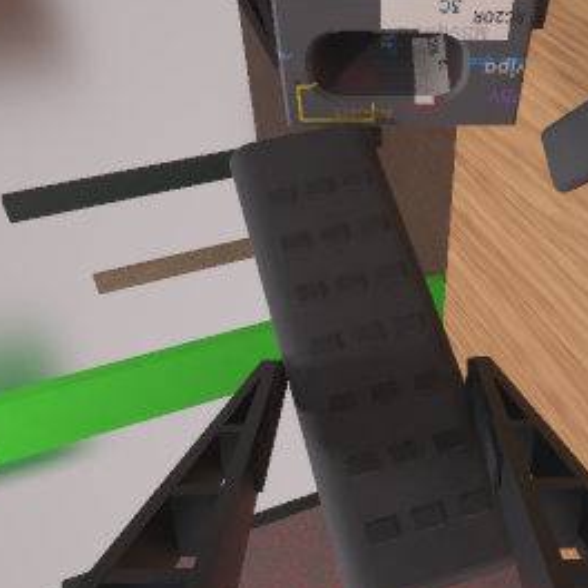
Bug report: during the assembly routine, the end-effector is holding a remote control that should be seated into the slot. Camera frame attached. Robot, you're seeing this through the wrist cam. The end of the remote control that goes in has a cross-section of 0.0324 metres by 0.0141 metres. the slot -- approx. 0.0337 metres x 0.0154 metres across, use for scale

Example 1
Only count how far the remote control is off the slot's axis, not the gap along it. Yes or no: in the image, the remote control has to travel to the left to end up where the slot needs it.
No
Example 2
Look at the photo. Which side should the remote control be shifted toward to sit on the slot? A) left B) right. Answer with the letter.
B
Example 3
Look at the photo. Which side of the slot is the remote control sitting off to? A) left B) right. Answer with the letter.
A
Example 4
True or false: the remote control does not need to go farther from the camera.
True
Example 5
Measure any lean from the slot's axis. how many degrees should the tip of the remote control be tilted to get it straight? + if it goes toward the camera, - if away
-9°
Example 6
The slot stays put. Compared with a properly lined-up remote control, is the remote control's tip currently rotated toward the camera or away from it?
The tip is rotated 9° toward the camera.
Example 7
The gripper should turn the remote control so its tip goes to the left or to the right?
So the tip goes to the right.
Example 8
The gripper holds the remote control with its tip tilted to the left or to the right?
The tip is tilted to the left.
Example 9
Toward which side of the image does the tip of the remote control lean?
Left
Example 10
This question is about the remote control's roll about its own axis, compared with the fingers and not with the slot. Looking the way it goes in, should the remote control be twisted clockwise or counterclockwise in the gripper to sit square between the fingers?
It should be twisted counterclockwise in the gripper.
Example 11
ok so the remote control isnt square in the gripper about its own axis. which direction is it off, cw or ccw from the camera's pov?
cw
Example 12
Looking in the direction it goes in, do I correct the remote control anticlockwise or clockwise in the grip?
anticlockwise
